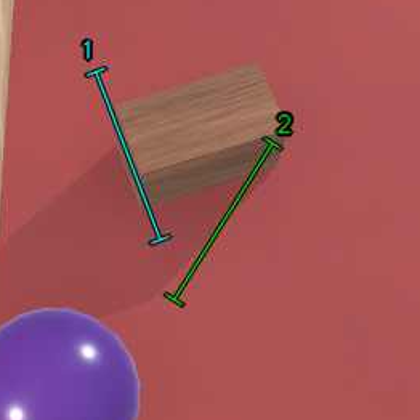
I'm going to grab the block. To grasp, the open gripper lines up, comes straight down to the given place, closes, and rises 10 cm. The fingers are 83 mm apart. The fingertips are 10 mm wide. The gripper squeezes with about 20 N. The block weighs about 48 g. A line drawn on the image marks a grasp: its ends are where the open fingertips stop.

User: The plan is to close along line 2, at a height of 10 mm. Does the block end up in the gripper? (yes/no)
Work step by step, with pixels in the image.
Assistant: Open fingertips: (174, 299) and (272, 143)
Way in: a finger hits the block at (271, 108).
Answer: no
